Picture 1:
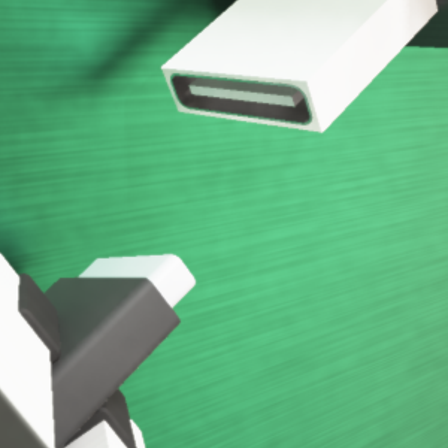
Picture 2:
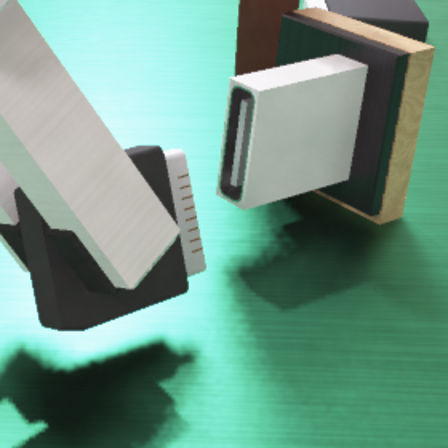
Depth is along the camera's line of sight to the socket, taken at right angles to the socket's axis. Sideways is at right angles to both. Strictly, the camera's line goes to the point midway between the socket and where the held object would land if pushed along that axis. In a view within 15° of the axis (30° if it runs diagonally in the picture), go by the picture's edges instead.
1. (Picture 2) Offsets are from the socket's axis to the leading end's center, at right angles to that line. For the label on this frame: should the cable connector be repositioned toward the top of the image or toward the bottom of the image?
Top
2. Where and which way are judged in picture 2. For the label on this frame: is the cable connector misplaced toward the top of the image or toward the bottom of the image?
Bottom
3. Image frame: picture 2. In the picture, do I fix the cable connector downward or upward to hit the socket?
Fix it upward in the picture.
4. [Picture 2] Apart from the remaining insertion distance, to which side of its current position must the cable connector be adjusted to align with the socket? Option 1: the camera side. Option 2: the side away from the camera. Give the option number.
2
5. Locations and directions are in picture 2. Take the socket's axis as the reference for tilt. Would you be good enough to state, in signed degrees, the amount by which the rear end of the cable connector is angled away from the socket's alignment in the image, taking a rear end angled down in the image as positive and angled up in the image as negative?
+2°
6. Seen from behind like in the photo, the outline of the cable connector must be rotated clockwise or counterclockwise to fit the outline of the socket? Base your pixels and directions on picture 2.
clockwise
